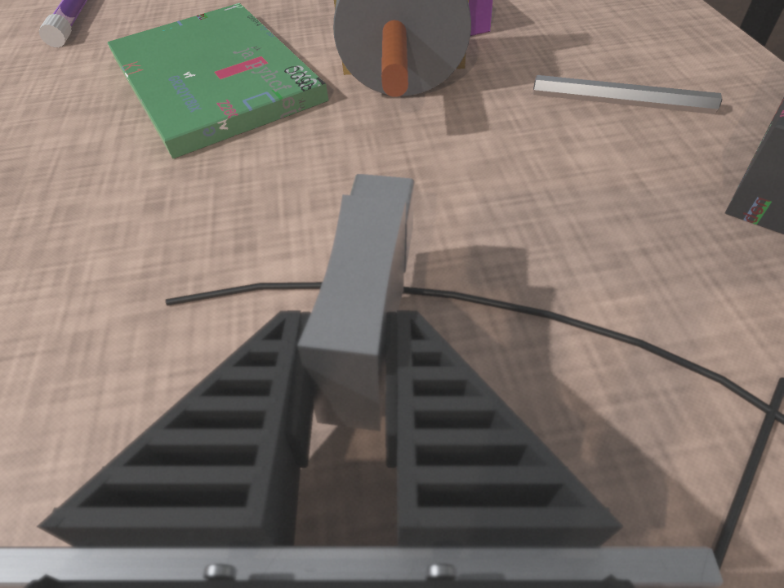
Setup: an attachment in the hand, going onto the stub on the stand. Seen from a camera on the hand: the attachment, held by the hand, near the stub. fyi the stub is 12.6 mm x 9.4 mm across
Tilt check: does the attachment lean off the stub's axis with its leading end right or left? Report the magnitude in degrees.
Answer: Right, 8°
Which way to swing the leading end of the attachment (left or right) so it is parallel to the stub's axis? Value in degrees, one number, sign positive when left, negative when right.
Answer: 8
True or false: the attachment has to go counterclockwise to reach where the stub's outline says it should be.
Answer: True.
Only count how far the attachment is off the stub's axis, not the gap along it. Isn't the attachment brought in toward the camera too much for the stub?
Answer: No
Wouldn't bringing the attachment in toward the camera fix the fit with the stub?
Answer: Yes
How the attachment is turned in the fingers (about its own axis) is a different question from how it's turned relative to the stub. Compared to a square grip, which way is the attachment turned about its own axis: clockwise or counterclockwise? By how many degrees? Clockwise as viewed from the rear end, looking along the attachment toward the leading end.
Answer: 0°
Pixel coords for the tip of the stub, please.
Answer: (394, 80)
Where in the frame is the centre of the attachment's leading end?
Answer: (385, 202)
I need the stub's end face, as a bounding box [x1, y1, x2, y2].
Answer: [381, 63, 408, 96]
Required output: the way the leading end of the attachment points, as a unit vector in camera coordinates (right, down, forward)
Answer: [0.14, -0.77, 0.62]
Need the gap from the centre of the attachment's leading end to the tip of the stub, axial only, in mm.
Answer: 63.1 mm
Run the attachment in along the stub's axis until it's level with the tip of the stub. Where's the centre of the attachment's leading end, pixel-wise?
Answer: (386, 85)
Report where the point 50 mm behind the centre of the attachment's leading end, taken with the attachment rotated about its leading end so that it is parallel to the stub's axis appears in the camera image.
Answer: (383, 350)
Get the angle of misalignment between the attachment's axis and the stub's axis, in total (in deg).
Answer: 8°
